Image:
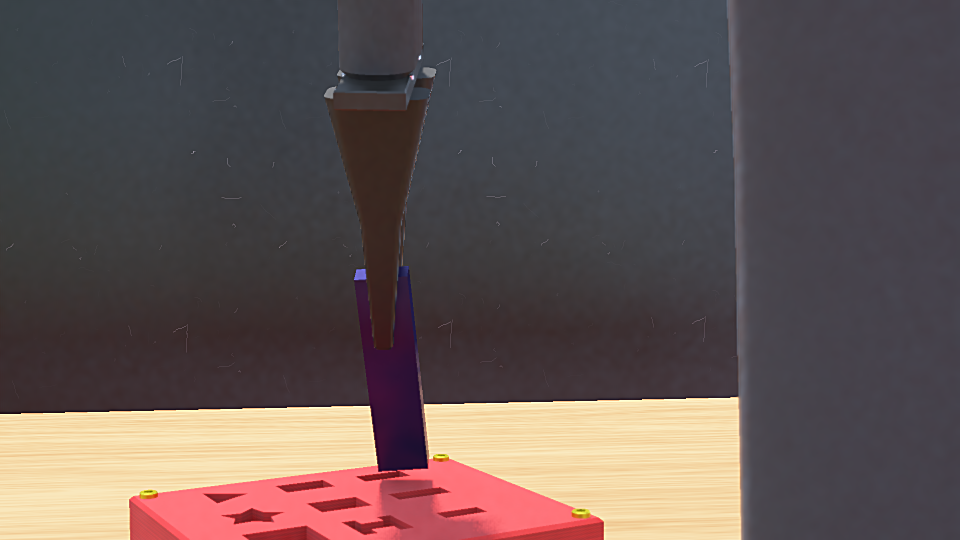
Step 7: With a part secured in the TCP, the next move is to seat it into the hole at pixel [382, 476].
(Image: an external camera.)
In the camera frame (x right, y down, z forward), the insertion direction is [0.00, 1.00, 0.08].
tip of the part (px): (404, 463)
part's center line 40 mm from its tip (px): (392, 367)
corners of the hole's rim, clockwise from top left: (354, 476), (399, 470), (410, 475), (365, 481)
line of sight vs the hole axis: 77°
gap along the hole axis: 6.4 mm
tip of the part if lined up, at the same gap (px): (382, 459)
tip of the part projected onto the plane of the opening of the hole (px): (404, 480)
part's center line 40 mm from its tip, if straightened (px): (403, 356)
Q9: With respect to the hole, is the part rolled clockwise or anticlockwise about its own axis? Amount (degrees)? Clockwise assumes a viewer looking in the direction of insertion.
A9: clockwise, 31°
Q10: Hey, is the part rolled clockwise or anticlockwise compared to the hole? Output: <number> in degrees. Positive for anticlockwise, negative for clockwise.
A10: -31
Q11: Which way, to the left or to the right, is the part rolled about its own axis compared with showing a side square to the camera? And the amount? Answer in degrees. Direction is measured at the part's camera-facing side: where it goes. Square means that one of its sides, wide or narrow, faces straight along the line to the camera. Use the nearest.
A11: left, 7°
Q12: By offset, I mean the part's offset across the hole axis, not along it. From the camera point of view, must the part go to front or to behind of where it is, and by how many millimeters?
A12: To behind, 8.0 mm
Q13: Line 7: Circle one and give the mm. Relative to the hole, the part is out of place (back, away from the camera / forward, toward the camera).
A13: Forward, toward the camera, 8.0 mm
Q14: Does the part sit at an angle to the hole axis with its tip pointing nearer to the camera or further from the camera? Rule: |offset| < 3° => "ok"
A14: further
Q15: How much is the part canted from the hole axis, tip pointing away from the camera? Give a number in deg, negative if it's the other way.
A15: 18
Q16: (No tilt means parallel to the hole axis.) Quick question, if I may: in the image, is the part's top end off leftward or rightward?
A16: It is off 6° leftward.
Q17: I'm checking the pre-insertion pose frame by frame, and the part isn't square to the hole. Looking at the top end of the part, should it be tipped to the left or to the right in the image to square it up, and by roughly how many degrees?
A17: To the right, about 6°
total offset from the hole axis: 11.3 mm
